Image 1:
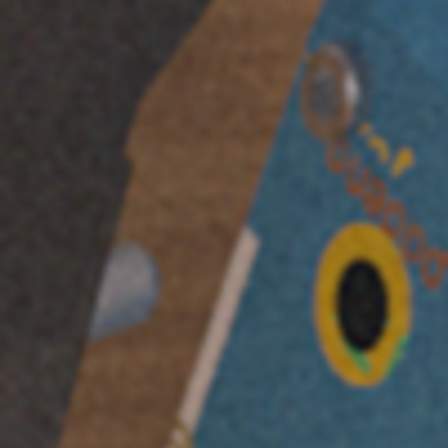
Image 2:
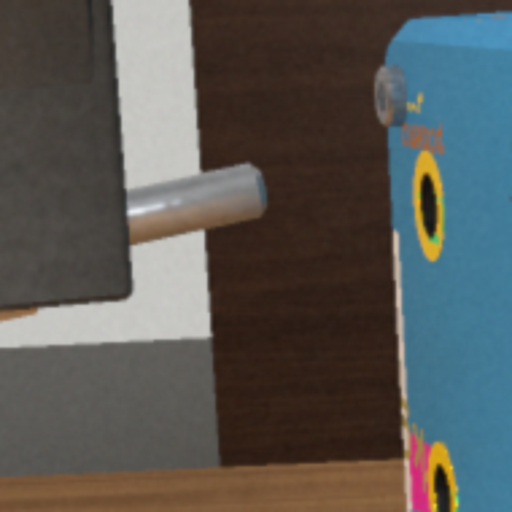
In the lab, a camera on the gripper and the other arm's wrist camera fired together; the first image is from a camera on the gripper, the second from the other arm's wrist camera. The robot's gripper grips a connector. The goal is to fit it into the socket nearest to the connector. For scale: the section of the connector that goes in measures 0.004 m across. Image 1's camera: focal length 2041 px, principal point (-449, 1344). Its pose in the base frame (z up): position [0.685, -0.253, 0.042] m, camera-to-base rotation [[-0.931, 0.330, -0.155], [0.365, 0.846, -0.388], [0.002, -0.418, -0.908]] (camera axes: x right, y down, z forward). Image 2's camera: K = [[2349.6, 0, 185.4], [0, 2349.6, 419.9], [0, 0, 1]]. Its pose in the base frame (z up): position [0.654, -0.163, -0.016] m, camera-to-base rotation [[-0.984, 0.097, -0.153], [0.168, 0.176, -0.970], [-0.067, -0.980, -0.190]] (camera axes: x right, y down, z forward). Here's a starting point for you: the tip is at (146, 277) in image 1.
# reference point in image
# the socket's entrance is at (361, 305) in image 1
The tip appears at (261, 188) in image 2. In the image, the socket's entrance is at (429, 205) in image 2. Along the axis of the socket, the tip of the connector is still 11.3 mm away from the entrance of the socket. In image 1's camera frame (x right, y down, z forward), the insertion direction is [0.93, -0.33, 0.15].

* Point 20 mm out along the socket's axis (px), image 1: (26, 402)
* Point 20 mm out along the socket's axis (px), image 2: (154, 229)
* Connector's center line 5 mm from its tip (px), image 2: (195, 203)
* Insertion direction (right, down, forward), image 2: [0.98, -0.10, 0.15]
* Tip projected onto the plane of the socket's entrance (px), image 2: (412, 175)
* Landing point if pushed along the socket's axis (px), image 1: (333, 224)
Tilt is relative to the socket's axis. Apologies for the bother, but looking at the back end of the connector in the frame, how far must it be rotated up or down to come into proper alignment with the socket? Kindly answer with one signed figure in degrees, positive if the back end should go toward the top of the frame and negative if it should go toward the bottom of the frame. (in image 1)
+5°
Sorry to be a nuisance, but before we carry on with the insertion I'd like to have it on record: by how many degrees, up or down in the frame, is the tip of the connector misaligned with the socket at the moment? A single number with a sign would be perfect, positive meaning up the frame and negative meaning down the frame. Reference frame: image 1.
+5°
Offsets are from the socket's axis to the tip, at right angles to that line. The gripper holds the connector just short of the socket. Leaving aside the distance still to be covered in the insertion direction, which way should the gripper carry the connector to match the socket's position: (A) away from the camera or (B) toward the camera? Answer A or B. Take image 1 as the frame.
B
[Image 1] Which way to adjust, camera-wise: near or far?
Near.
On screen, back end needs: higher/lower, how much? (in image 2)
Higher, 7°
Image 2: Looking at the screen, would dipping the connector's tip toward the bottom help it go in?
Yes
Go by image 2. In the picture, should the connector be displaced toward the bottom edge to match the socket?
Yes
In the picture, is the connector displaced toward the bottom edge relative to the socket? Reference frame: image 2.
No
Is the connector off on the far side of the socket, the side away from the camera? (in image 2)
Yes
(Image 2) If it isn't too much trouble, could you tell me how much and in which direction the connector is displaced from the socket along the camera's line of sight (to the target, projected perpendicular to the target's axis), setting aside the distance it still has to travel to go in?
4 mm away from the camera
